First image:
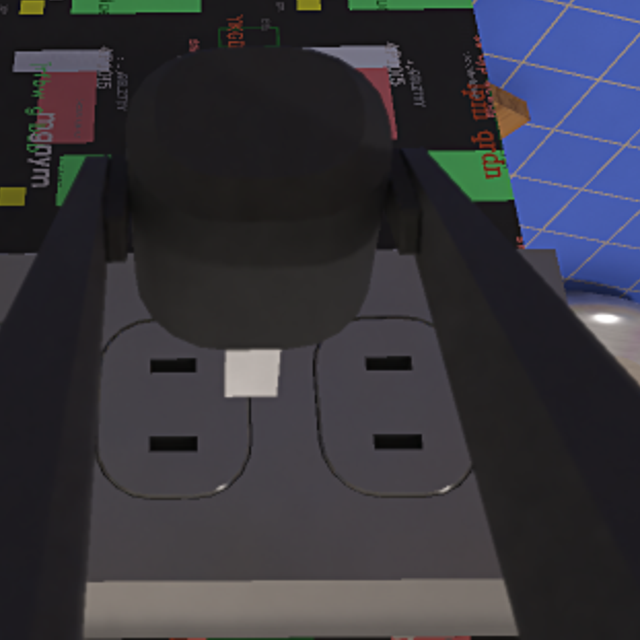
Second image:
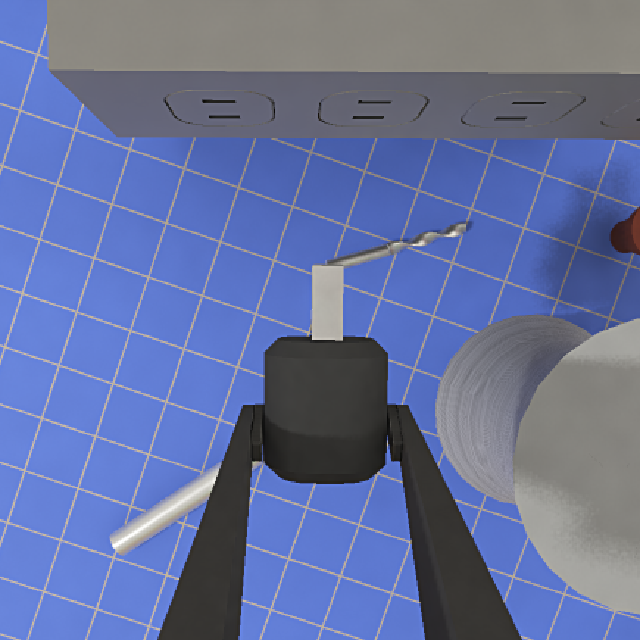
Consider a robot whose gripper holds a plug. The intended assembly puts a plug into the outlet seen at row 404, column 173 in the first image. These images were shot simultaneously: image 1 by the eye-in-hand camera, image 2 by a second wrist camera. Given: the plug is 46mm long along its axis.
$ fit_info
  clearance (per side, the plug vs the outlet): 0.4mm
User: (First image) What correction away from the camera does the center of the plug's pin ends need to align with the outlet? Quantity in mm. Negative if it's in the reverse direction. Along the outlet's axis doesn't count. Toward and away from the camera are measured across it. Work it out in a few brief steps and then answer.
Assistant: The first image: tip at (247, 346), outlet at (173, 404)
The second image: tip at (327, 264), outlet at (371, 110)
Let g be the gap along the axis, d the offset away from the first image's camera, and s the offset to the right in the first image
s ≈ 10.4 mm
In the first image it looks 6.4 mm out along the axis: 0.43 g + 0.9 d - 0.06 s = 6.4
In the second image it looks 31.2 mm out along the axis: 0.97 g + 0.26 d - 0.03 s = 31.2
Solving: g = 34.9 mm, d = -8.9 mm
Answer: 8.9
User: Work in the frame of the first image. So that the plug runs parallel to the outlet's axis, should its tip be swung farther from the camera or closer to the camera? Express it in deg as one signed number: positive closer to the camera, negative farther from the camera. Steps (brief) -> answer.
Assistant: If it were straight, the plug would be seen about 28° from end-on
It's seen about 30° from end-on
Its rear end leans 30 - 28 = 2° farther from the camera, so its tip points closer to the camera
Answer: -2
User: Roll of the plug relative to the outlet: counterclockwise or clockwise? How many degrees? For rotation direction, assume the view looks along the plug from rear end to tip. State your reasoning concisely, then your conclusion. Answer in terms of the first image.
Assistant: Across its tip, its midline runs from (222, 346) to (272, 345)
Matched to the outlet, that would run from (222, 346) to (272, 346)
So it's rolled about 1° counterclockwise
Answer: 1° counterclockwise
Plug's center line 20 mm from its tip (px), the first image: (252, 255)
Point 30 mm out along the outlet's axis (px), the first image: (167, 304)
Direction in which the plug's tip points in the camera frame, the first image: [0.01, 0.69, 0.72]
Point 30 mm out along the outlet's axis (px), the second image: (370, 245)
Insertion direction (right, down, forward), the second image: [0.00, -1.00, -0.06]
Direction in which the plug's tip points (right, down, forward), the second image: [0.01, -0.99, -0.10]
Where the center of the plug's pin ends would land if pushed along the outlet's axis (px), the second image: (327, 98)
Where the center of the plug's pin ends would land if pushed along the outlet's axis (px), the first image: (242, 460)
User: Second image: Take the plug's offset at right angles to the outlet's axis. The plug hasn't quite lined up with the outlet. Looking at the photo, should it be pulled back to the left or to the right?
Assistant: It should be pulled back to the right.
